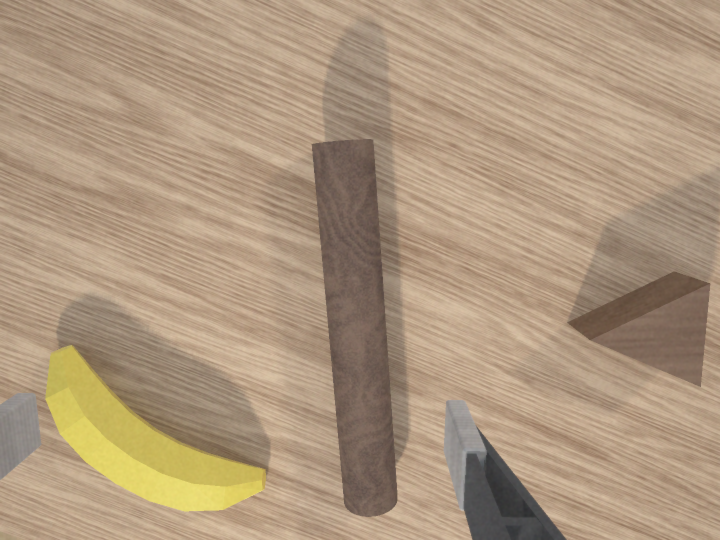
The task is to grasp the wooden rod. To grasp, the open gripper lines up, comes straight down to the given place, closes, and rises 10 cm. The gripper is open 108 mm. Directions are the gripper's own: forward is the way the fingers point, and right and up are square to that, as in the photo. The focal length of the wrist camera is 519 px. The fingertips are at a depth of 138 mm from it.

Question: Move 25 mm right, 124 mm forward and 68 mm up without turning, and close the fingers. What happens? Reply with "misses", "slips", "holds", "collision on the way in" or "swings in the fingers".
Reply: holds

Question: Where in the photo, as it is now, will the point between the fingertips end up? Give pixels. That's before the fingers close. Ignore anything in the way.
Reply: (351, 165)
